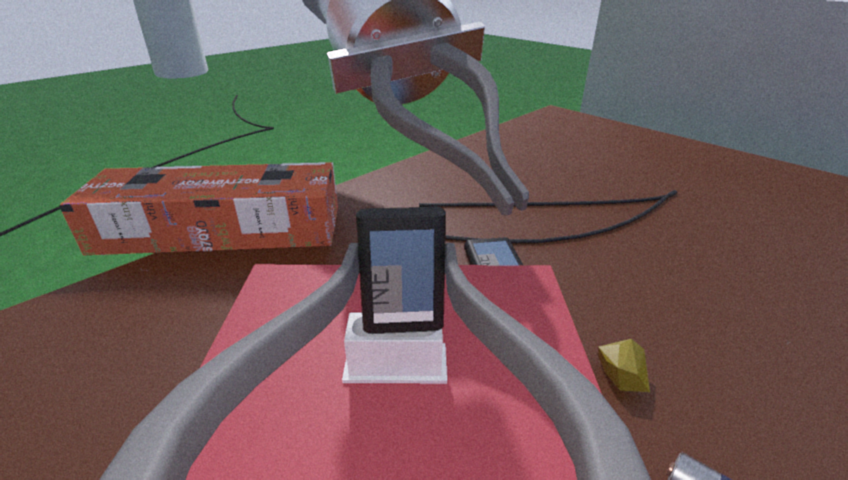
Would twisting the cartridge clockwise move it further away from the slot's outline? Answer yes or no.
No
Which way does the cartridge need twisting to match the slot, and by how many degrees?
Clockwise, 5°
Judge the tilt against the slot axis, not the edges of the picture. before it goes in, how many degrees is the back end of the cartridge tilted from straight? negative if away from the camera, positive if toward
-10°
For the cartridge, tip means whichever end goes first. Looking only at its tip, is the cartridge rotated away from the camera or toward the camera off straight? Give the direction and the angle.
Toward the camera, 10°
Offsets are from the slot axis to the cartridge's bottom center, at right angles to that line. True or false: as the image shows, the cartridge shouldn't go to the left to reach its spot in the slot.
False
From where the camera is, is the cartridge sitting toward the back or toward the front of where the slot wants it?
front
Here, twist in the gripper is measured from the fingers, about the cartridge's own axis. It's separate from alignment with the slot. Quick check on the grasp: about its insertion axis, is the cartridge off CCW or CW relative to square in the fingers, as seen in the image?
CCW
